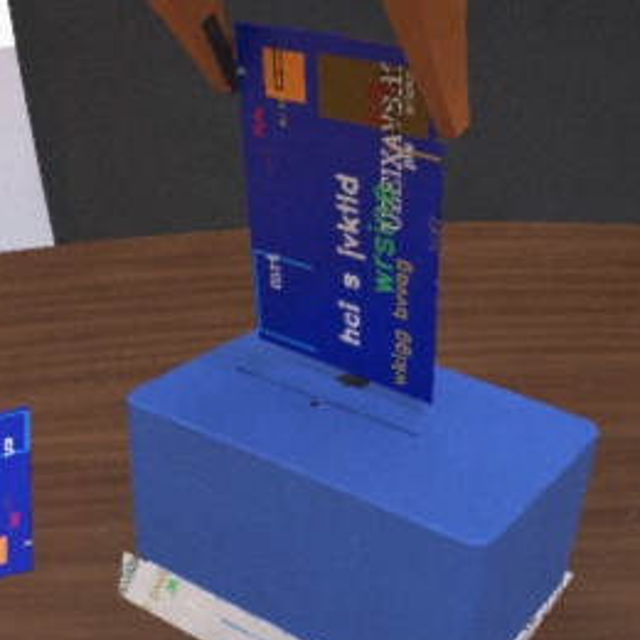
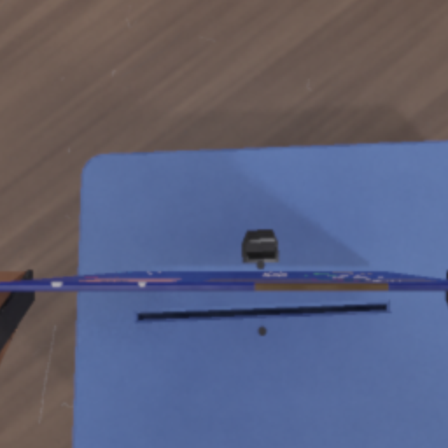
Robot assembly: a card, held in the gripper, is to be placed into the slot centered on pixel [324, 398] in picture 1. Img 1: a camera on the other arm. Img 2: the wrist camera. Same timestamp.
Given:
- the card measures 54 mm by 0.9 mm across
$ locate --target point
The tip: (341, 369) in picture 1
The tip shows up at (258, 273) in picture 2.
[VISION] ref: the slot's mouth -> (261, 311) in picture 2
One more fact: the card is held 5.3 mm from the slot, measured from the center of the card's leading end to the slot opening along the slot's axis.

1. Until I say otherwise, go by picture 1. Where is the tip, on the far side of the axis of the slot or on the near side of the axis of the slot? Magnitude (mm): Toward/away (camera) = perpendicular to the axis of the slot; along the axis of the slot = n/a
far side, 7 mm
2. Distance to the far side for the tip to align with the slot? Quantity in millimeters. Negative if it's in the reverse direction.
-7
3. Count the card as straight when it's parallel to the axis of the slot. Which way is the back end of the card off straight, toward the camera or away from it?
Toward the camera, by 8°.
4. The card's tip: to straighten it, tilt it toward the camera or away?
Toward, by 8°.
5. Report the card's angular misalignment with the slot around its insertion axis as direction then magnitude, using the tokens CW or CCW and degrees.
CW 2
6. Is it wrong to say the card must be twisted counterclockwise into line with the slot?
No
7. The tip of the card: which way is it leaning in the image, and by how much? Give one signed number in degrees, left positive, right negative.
-5°
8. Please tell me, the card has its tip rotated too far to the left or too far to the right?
Too far to the right.
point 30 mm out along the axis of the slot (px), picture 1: (331, 286)
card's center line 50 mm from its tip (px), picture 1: (336, 186)
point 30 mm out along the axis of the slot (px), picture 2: (255, 295)
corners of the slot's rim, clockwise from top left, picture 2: (140, 312), (383, 303), (383, 310), (140, 319)
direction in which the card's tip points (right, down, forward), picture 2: [0.00, 0.12, 0.99]
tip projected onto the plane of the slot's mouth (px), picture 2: (259, 276)
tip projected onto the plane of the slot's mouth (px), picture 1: (339, 387)
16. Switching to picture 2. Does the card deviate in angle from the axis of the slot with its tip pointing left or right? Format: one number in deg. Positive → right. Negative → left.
-1
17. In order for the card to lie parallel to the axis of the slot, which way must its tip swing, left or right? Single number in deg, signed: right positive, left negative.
+1
